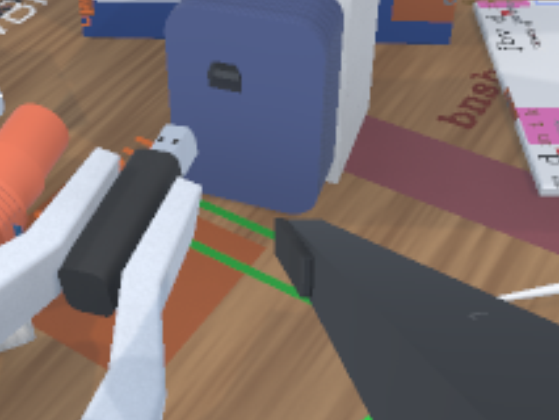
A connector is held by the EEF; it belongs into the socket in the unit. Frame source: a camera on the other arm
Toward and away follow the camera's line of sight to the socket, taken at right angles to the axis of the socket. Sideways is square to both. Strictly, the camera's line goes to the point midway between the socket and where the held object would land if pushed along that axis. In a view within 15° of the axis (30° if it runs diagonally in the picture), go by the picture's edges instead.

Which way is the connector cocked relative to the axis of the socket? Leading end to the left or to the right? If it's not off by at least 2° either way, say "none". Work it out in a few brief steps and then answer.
Leading end at (180, 137)
30 mm back along its center line: (126, 226)
If it were straight, that would be at (126, 224)
The difference has a component of 1.0 px to the right
At about 4.81 px/mm, that's 1.0 / 4.81 = 0.2 mm
Its back end leans asin(0.2 / 30) = 0° that way
Final answer: none

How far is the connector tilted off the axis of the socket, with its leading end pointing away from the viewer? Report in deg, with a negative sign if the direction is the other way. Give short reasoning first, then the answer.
Leading end at (180, 137)
30 mm back along its center line: (126, 226)
If it were straight, that would be at (126, 224)
The difference has a component of 1.3 px away from the viewer
At about 3.01 px/mm, that's 1.3 / 3.01 = 0.4 mm
Its back end leans asin(0.4 / 30) = 1° that way, so its leading end points toward the viewer
Final answer: -1

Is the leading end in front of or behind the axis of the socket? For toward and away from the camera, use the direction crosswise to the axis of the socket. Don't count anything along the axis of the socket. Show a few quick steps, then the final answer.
Leading end at (180, 137), socket at (224, 76)
Gap along the axis ≈ 21.8 mm
Pushed straight in, it lands at (213, 84)
Its miss has a component of 12.2 px away from the viewer
Scale that way ≈ 3.1 px/mm
Offset = 12.2 / 3.1 = 3.9 mm
Final answer: Behind

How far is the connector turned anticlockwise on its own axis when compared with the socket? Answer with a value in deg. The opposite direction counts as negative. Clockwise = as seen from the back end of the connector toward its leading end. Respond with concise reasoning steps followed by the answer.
Across its leading end, its midline runs from (164, 135) to (196, 139)
Matched to the socket, that would run from (163, 134) to (196, 141)
So it's rolled about 6° anticlockwise
Final answer: 6

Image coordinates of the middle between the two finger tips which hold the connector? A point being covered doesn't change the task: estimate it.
(145, 192)

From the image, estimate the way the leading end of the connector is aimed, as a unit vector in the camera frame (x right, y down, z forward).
[0.40, -0.62, 0.68]

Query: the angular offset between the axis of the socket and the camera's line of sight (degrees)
41

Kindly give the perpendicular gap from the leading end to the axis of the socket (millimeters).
4.2
